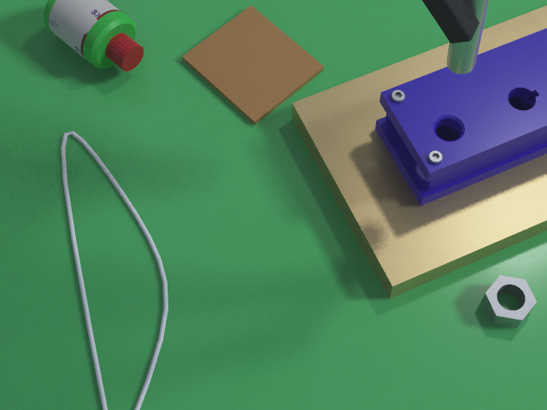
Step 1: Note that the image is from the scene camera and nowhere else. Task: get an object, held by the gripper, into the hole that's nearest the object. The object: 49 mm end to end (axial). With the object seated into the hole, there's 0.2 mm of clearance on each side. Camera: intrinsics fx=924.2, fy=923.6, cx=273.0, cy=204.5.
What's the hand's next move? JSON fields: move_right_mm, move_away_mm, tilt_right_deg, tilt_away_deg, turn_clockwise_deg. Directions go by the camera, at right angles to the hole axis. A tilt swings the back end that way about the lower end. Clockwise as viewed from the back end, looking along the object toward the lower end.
{"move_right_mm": 2.6, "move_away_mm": -1.7, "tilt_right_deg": 3, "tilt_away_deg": 1, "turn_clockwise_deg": 0}
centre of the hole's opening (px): (448, 128)
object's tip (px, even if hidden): (460, 63)
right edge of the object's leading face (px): (473, 66)
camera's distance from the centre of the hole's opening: 40.8 cm
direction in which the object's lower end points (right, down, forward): [0.07, 0.46, 0.88]
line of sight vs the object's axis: 36.8 degrees

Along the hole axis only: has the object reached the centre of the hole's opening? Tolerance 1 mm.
no
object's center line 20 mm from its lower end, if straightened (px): (469, 31)
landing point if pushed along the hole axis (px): (443, 123)
